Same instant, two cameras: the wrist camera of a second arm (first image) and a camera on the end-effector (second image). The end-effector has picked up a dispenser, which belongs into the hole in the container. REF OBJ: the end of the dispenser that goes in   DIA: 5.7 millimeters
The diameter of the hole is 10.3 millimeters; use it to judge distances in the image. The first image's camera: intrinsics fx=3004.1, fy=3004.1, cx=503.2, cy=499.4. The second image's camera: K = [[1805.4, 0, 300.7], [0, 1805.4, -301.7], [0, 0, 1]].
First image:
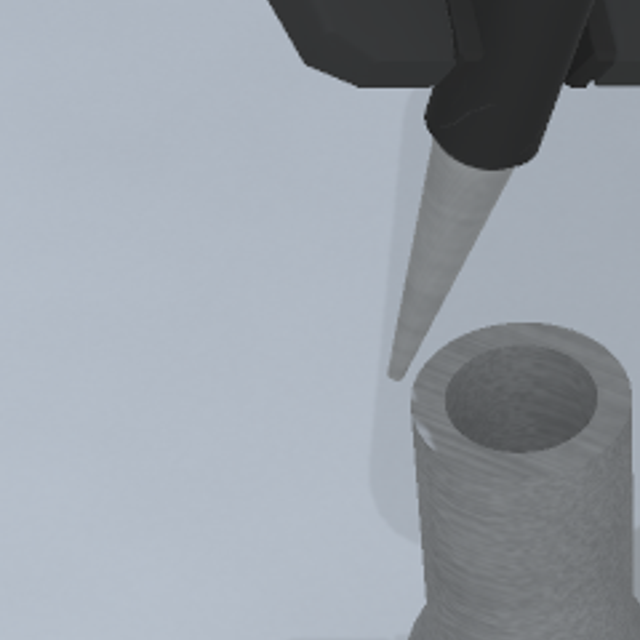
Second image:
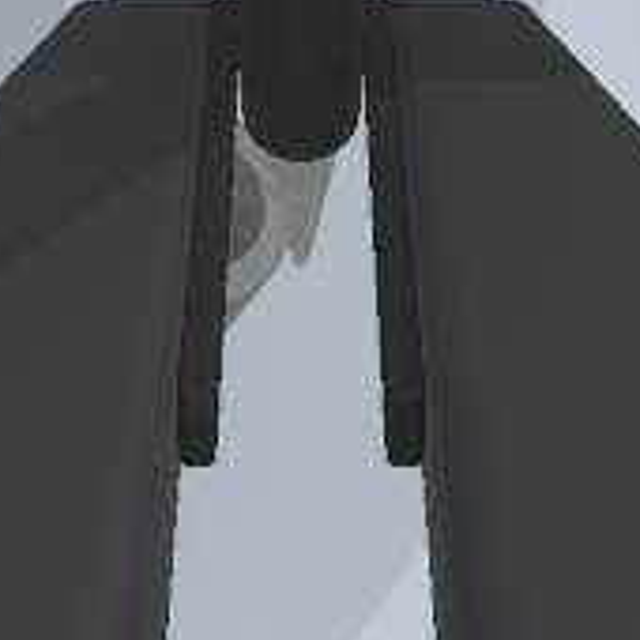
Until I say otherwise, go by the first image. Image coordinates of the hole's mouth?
(521, 398)

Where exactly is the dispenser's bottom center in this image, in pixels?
(395, 375)

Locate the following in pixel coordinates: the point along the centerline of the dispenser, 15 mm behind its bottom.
(456, 201)

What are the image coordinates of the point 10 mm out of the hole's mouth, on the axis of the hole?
(516, 287)

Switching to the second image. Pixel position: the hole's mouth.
(198, 200)

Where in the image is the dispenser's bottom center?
(301, 260)

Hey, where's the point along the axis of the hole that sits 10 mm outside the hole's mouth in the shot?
(239, 140)

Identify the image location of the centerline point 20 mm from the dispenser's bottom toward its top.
(301, 114)

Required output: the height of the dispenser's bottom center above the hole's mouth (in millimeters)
1.6

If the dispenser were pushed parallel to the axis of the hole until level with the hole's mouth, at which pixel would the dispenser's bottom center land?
(294, 268)

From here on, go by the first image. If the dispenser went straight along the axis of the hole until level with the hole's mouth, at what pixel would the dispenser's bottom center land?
(396, 391)

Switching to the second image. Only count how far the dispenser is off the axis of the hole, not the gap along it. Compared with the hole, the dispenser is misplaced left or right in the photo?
Right

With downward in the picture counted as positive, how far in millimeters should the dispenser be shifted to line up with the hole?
-4.1 mm

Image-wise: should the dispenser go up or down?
Up

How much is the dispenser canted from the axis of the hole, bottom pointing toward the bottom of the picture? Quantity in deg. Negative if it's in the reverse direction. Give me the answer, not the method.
3

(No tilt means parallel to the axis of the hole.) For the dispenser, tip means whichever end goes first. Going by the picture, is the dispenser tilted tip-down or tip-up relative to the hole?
tip-down

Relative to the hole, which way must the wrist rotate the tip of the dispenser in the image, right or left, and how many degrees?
Left, 19 degrees

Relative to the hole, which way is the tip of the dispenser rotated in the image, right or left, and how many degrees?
Right, 19 degrees

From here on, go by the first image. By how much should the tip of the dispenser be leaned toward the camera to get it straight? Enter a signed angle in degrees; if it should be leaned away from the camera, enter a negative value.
-3°

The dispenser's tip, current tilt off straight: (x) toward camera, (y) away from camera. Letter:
x
